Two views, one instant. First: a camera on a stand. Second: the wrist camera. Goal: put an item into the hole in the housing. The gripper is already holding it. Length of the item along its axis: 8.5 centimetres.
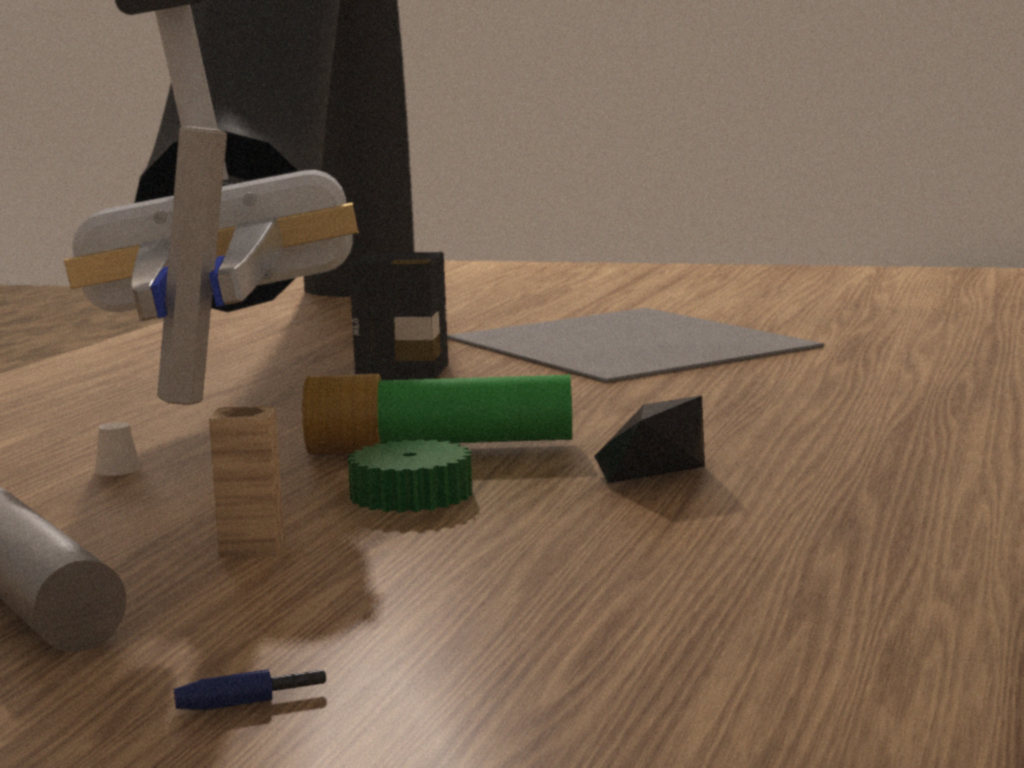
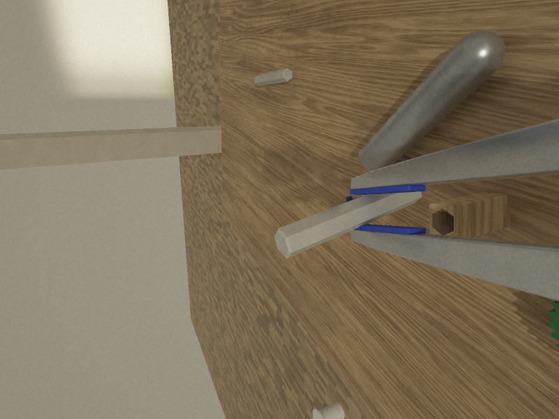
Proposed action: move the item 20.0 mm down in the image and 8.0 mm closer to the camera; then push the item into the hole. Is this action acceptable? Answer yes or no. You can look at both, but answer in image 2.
No. Swing the item's rear end 9° up in the image, pivoting on its tip. Roll it 6° clockwise, as seen from its rear end. Then make that move, and push it straight in.
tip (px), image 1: x=179, y=401
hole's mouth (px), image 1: x=242, y=412
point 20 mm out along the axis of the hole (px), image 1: x=238, y=350
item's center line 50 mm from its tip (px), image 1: x=193, y=241
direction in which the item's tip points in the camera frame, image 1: [-0.12, 0.98, 0.17]
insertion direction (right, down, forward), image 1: [0.03, 0.98, 0.20]
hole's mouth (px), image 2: x=442, y=222
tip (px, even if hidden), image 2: x=412, y=190
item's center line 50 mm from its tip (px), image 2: x=342, y=219
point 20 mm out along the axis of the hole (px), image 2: x=416, y=228
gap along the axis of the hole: 7.1 mm
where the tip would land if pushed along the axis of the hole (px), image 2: x=421, y=188
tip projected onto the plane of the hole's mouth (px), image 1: x=181, y=423
